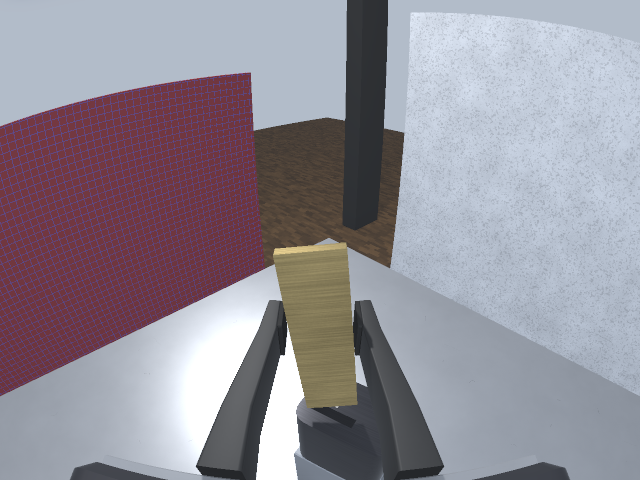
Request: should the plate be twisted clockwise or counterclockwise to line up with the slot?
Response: clockwise
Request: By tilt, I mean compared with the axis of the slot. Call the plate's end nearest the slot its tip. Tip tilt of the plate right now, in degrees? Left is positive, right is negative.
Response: -6°
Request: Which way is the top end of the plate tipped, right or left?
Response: It's tipped left.
